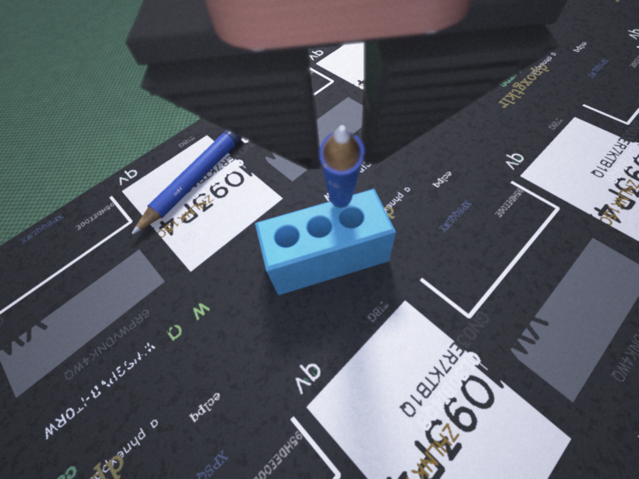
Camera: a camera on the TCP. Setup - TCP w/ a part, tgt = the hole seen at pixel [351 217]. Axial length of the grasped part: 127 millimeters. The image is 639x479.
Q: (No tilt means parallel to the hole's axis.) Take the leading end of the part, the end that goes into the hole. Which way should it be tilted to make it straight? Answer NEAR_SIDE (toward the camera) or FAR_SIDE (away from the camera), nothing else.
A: NEAR_SIDE
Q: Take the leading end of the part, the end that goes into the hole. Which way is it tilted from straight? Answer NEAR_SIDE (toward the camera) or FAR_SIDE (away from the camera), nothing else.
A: FAR_SIDE
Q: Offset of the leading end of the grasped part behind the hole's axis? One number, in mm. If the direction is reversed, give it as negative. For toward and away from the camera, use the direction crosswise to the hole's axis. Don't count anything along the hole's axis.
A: +13
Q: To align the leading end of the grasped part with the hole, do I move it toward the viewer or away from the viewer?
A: toward
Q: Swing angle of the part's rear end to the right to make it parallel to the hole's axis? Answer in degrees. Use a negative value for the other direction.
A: -1
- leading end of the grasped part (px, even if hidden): [340, 196]
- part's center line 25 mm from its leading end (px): [340, 190]
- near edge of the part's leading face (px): [340, 206]
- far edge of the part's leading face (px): [340, 186]
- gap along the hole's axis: 5 mm
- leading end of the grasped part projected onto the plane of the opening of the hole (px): [340, 201]
